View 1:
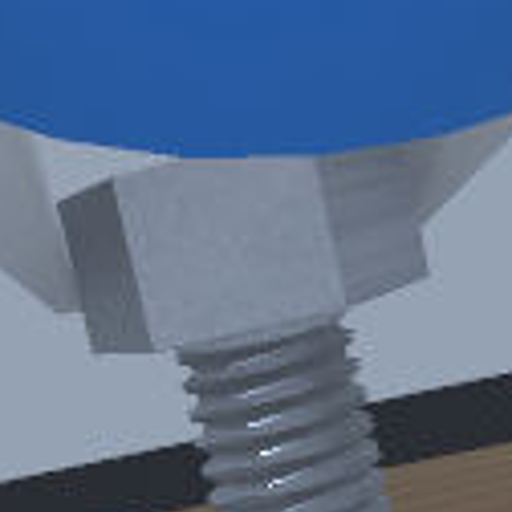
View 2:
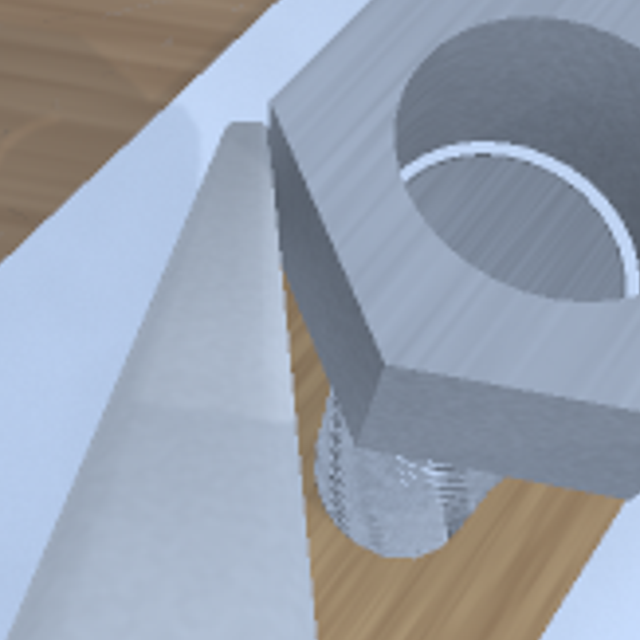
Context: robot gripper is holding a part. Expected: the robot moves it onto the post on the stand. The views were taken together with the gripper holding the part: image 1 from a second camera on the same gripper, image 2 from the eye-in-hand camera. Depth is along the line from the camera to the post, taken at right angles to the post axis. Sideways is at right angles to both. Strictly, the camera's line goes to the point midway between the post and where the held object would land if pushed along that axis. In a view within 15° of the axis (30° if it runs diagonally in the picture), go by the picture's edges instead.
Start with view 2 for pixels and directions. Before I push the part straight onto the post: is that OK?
Yes. It's lined up and straight, so guide it straight on.
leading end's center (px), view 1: [257, 317]
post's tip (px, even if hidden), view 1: [257, 320]
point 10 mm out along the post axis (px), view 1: [240, 244]
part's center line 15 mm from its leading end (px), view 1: [230, 202]
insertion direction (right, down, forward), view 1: [0.24, 0.96, 0.13]
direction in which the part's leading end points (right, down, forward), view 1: [0.24, 0.96, 0.13]
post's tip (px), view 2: [500, 260]
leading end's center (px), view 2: [501, 259]
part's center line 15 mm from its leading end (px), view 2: [540, 181]
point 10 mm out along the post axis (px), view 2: [525, 210]
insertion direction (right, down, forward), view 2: [-0.01, 0.57, 0.82]
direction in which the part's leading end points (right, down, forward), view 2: [-0.01, 0.57, 0.82]
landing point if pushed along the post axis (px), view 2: [500, 261]
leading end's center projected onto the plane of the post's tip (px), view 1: [258, 320]
